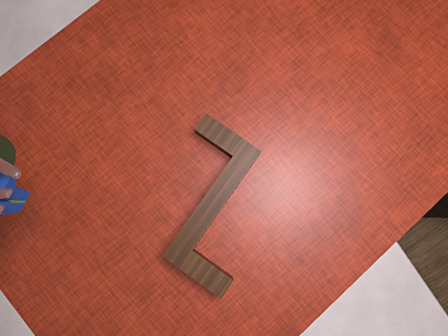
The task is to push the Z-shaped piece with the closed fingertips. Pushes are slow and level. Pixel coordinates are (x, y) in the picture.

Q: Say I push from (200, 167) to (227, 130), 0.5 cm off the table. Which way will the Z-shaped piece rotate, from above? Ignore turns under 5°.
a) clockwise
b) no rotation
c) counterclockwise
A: a
